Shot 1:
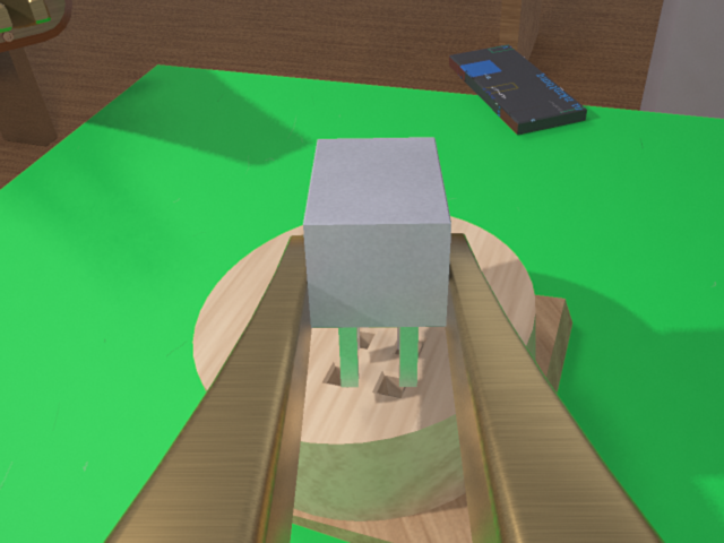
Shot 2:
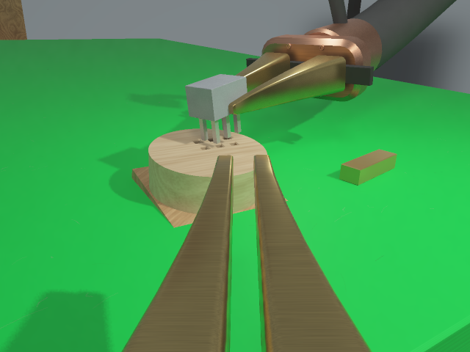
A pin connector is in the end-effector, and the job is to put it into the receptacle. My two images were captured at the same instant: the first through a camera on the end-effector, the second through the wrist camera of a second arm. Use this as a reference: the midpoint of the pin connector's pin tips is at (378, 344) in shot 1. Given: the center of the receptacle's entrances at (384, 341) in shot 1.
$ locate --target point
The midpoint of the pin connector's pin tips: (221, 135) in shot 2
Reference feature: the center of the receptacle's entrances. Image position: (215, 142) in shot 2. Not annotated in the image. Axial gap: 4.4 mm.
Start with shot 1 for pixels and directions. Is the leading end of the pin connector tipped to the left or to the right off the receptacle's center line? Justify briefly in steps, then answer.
Leading end at (378, 344)
30 mm back along its center line: (377, 227)
If it were straight, that would be at (357, 235)
The difference has a component of 21.1 px to the right
At about 5.06 px/mm, that's 21.1 / 5.06 = 4.2 mm
Its back end leans asin(4.2 / 30) = 8° that way, so its leading end points to the left
=> left
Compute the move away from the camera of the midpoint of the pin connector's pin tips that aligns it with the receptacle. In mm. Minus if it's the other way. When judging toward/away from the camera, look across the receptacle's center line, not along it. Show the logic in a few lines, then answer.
Shot 1: leading end at (378, 344), receptacle at (384, 341)
Shot 2: leading end at (221, 135), receptacle at (215, 142)
Let g be the gap along the axis, d the offset away from shot 1's camera, and s the offset to the right in shot 1
s ≈ -1.4 mm
In shot 1 it looks -0.5 mm out along the axis: 0.72 g + 0.69 d = -0.5
In shot 2 it looks 5.4 mm out along the axis: 0.92 g - 0.32 d + 0.22 s = 5.4
Solving: g = 4.4 mm, d = -5.3 mm
=> 5.3
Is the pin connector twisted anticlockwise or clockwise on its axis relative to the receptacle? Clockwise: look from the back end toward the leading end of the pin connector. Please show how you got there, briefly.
Across its leading end, its midline runs from (343, 345) to (413, 344)
Matched to the receptacle, that would run from (346, 337) to (411, 352)
So it's rolled about 21° anticlockwise
=> anticlockwise
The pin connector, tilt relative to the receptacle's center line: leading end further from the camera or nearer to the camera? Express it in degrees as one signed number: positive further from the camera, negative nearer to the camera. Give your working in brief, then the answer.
If it were straight, the pin connector would be seen about 46° from end-on
It's seen about 51° from end-on
Its back end leans 51 - 46 = 5° further from the camera, so its leading end points nearer to the camera
=> -5
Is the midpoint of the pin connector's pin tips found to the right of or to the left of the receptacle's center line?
left
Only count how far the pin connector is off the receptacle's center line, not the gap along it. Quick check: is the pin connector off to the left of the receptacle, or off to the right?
It's off to the left.
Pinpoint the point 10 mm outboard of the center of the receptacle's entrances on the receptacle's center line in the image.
(378, 309)
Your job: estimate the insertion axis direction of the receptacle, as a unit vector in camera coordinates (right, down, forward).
[0.15, 0.78, 0.61]
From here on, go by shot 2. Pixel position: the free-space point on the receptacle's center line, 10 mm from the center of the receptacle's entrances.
(216, 130)
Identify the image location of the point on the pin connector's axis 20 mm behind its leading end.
(219, 110)
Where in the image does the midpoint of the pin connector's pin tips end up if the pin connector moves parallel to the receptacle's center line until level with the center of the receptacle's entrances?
(221, 141)
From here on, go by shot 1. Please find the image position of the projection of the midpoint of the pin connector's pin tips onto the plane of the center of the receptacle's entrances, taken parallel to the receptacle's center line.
(381, 358)
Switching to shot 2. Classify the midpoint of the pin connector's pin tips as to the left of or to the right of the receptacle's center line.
right
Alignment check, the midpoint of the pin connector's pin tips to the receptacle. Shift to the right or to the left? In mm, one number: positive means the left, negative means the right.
4.1
